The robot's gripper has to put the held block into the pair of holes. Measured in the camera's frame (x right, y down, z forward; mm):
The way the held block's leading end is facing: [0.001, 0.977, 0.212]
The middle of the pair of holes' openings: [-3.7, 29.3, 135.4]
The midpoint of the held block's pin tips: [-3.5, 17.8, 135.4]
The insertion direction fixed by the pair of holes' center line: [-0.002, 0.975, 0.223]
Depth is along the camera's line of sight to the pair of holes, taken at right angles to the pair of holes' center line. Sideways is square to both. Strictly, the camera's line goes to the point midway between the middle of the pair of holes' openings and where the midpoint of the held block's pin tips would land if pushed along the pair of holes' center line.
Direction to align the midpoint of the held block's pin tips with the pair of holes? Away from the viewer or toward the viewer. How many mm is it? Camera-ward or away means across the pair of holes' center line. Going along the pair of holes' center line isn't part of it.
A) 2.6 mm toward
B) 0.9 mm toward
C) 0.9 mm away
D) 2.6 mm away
A

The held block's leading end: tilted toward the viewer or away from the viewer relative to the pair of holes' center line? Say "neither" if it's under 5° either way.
neither

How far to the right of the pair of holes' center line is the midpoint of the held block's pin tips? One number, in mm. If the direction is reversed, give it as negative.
0.3
